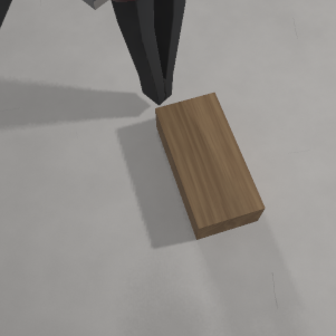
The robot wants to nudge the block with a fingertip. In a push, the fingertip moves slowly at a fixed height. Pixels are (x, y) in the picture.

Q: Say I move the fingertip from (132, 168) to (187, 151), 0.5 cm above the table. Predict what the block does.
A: It slides, and turns clockwise by about 25° (seen from above).

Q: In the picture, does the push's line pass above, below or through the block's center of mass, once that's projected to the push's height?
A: Above it
